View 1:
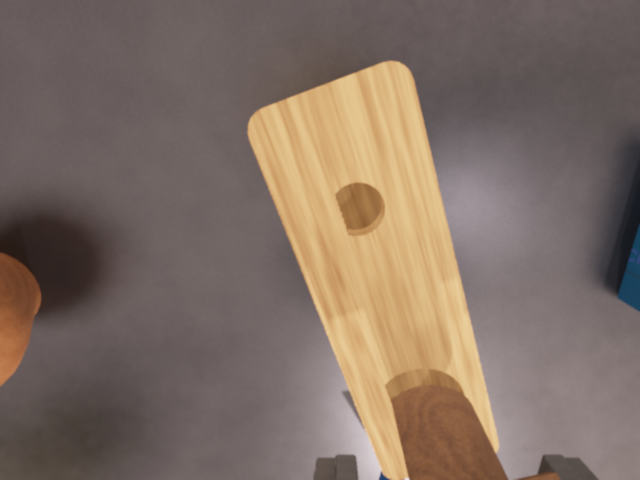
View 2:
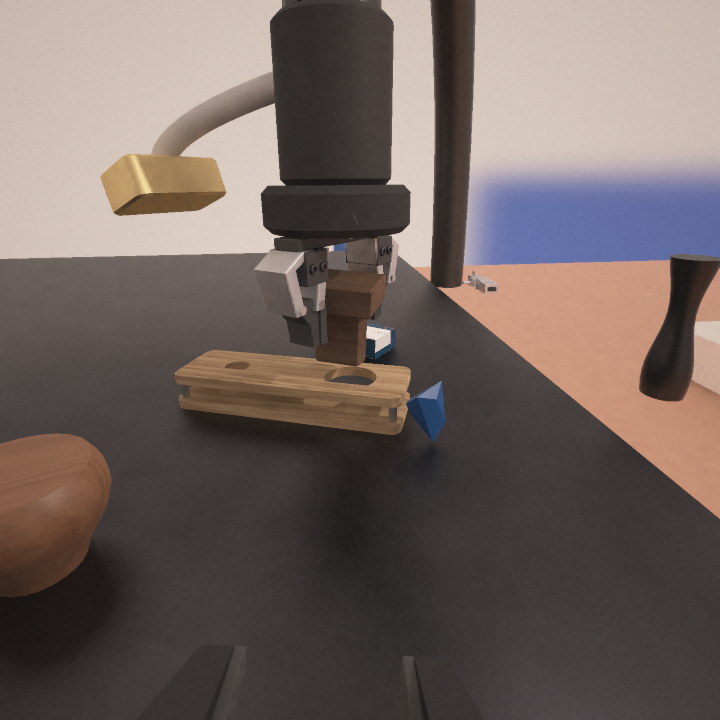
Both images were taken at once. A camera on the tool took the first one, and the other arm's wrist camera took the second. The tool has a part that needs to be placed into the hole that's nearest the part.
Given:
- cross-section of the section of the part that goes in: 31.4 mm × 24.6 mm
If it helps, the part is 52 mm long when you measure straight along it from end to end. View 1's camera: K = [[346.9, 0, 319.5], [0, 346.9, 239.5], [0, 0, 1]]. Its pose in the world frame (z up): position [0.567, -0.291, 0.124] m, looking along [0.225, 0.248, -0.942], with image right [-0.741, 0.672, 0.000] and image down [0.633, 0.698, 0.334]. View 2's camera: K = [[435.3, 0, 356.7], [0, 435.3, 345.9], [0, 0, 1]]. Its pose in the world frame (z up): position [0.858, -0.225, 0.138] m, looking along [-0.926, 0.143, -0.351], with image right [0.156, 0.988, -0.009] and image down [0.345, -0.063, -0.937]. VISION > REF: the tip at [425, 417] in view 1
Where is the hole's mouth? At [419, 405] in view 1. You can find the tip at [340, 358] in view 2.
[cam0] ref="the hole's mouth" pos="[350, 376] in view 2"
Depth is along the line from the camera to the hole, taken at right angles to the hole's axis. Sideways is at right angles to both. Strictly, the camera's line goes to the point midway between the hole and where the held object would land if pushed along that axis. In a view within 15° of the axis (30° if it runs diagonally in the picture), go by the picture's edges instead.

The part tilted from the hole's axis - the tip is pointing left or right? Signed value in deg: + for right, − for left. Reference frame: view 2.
-3
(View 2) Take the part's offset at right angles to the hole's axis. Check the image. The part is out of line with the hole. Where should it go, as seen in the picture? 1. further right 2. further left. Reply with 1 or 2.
1
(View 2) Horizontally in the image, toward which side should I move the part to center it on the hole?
The right.
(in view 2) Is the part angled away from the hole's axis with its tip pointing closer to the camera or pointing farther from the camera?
farther
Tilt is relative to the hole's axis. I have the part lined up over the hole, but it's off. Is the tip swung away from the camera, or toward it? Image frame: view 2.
Away from the camera.
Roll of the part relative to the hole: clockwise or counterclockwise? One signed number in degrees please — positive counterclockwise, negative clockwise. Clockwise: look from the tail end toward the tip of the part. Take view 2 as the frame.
0
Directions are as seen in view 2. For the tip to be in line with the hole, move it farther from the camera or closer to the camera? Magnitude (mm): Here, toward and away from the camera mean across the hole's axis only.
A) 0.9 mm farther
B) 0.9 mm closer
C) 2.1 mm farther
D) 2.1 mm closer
D
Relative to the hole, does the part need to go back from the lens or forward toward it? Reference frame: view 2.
Forward toward the lens, 2.1 mm.
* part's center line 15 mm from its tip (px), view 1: [440, 461]
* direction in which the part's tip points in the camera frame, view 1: [0.00, -0.39, 0.92]
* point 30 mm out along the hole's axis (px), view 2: [349, 332]
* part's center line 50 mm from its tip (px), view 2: [342, 281]
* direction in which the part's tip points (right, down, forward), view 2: [-0.04, 0.92, 0.38]
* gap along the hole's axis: 11.8 mm
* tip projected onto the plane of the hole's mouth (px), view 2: [340, 375]
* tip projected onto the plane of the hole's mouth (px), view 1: [416, 391]
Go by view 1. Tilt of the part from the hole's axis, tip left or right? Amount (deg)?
right, 1°
